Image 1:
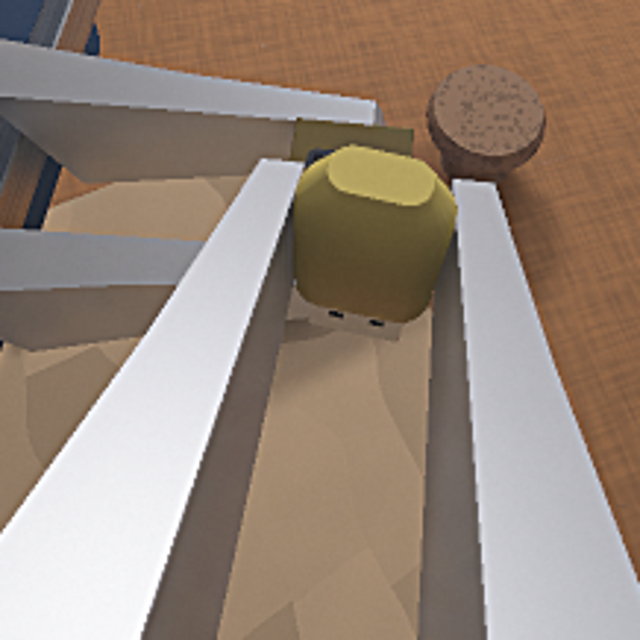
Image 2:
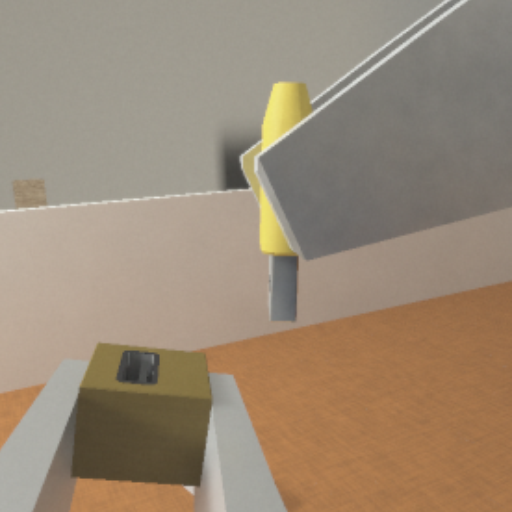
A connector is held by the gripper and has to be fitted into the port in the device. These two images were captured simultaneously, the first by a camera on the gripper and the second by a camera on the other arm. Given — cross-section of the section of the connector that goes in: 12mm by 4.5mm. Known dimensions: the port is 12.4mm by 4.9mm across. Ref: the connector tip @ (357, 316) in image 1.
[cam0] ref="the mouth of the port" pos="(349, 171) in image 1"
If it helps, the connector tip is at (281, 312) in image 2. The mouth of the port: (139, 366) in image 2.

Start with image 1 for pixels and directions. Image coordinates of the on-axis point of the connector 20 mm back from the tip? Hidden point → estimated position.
(368, 256)

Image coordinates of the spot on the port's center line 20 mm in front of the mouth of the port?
(353, 120)

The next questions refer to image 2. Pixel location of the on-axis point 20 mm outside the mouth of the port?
(151, 255)

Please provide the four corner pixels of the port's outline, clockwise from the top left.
(128, 352), (154, 354), (151, 382), (121, 380)

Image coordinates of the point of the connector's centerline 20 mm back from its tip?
(284, 203)

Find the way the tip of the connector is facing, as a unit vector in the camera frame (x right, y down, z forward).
[-0.01, 0.98, 0.20]

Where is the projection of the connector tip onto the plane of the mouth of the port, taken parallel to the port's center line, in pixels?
(271, 371)

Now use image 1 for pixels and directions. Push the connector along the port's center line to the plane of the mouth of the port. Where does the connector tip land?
(354, 334)

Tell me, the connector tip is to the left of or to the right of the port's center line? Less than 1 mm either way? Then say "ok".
Right

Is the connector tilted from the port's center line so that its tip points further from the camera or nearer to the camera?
Nearer

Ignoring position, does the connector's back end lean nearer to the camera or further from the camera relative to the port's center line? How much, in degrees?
7 degrees further

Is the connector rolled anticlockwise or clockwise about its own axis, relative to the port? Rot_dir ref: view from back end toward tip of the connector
Clockwise

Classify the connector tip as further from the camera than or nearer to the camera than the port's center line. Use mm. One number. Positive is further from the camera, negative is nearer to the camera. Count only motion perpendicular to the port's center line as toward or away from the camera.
-24.6

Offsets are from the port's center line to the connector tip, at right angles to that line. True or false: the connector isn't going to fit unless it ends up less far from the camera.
False

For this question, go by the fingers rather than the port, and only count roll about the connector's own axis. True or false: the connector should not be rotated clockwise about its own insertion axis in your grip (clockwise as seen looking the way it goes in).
True

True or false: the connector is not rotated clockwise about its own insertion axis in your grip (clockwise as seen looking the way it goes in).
False

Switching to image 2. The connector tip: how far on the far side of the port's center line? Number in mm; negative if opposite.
6.6
